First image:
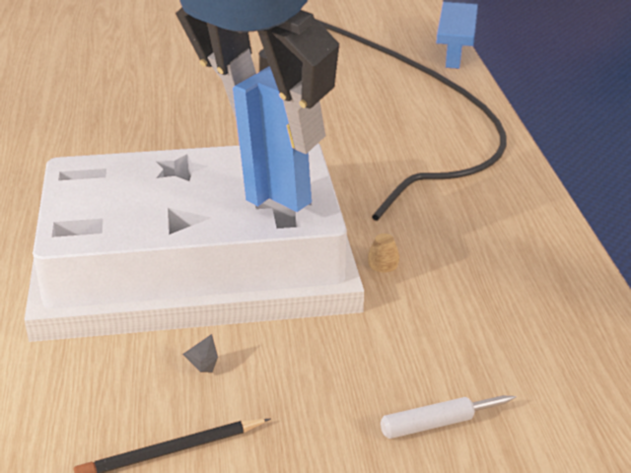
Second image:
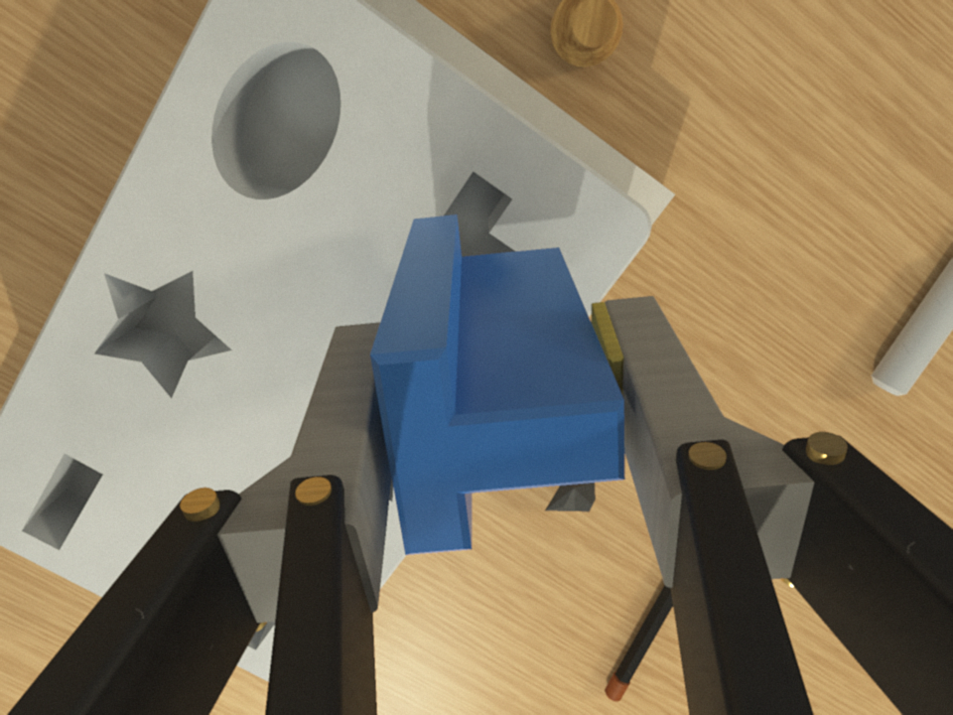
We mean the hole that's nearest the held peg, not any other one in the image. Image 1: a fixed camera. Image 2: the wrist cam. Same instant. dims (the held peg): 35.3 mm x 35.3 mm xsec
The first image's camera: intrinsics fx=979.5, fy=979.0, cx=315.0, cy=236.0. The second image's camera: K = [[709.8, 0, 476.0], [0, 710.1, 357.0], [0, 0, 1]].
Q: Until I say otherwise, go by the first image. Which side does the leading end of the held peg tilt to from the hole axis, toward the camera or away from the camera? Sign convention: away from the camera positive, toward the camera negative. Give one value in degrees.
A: 3

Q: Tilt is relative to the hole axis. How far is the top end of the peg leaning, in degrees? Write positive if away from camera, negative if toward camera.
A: -3°

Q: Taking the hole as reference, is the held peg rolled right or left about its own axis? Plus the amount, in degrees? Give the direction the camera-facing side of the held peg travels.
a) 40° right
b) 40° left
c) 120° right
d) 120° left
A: a

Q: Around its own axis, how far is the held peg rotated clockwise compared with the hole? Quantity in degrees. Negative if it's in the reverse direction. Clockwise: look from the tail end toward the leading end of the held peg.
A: -40

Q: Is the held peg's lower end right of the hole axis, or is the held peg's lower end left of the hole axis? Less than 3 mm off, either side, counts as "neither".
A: neither

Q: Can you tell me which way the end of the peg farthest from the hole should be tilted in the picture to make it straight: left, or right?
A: Right

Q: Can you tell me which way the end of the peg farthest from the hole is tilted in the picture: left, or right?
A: Left
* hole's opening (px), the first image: (285, 212)
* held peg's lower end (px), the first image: (284, 198)
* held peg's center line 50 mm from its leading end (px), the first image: (278, 133)
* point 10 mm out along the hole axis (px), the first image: (284, 199)
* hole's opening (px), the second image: (491, 269)
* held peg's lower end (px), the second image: (491, 278)
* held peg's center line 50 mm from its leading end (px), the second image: (498, 358)
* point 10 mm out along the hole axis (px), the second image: (491, 277)
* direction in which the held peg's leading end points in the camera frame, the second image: [-0.01, -0.41, 0.91]
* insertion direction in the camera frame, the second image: [0.00, -0.33, 0.94]
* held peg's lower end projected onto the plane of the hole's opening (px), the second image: (490, 270)
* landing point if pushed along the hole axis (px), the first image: (284, 212)

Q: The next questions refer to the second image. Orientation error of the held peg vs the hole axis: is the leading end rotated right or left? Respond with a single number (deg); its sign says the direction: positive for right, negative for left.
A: 0
